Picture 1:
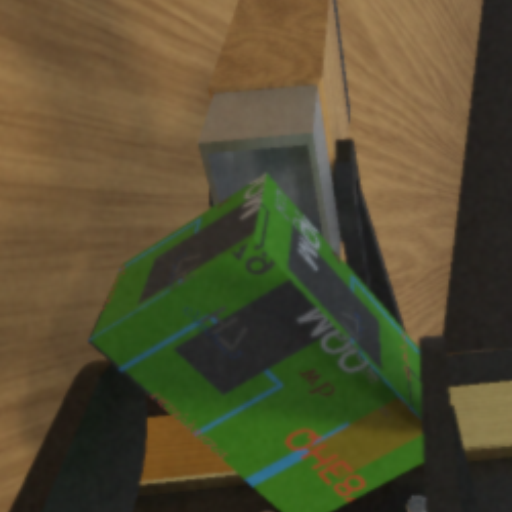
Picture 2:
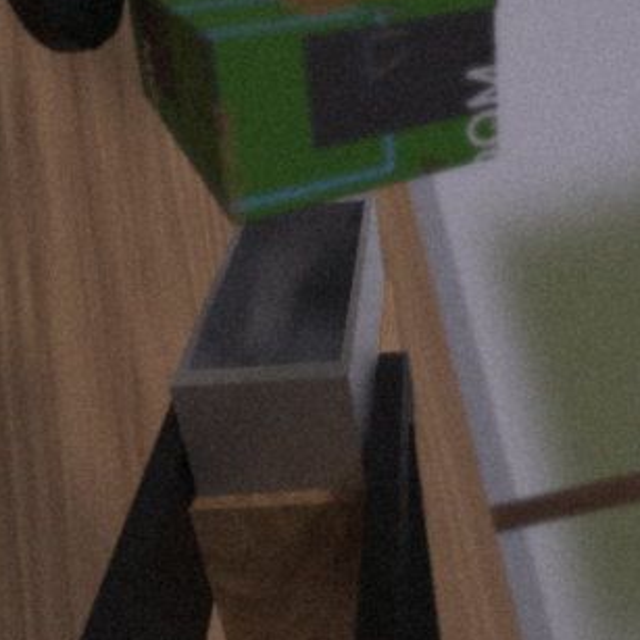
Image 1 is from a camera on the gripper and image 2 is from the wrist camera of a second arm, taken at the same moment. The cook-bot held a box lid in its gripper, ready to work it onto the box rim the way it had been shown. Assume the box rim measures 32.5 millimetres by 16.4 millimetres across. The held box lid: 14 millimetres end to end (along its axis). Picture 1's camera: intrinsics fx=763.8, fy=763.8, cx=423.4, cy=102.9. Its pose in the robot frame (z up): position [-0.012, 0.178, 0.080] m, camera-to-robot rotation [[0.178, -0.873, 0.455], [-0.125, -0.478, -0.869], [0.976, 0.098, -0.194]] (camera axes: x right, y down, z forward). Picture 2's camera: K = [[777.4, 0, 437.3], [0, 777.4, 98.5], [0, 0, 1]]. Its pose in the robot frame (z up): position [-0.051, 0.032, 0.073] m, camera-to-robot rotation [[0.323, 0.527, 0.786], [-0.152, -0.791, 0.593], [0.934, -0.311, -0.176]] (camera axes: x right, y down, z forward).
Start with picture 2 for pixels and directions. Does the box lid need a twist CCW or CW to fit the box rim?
It needs a 28.7° twist CW.
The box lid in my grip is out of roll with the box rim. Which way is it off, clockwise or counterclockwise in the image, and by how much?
Counterclockwise, by 28.7°.
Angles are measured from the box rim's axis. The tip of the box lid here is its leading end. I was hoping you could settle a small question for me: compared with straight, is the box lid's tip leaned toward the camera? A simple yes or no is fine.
Yes
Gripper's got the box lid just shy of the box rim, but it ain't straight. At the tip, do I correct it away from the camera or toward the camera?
Away
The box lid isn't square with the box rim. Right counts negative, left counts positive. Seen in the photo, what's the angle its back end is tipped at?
-2.7°
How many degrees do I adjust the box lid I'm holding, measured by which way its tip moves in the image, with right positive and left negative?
2.7°
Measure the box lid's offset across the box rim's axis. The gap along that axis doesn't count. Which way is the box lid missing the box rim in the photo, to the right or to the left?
It's missing it to the right.
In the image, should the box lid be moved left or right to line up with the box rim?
Left
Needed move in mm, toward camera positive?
-1.8 mm
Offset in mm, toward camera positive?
1.8 mm
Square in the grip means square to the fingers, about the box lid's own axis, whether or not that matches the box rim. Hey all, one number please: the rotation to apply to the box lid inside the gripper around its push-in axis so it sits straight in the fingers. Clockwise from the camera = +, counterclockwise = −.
29.0°
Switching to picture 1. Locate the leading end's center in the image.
(288, 317)
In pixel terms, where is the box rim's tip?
(273, 225)
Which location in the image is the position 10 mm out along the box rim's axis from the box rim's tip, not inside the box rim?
(266, 271)
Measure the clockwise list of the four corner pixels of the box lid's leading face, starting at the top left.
(122, 262), (266, 171), (435, 365), (305, 438)
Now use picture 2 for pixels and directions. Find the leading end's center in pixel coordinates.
(295, 122)
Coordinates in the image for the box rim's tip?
(289, 272)
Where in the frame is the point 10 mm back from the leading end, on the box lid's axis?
(284, 23)
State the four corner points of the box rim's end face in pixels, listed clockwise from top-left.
(246, 200), (373, 192), (349, 375), (168, 386)
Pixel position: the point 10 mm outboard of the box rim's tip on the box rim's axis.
(274, 193)
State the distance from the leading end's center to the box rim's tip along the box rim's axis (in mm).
18.4
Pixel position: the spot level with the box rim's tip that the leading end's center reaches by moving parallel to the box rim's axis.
(319, 275)
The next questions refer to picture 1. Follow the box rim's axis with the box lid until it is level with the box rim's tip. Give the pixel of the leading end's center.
(297, 228)
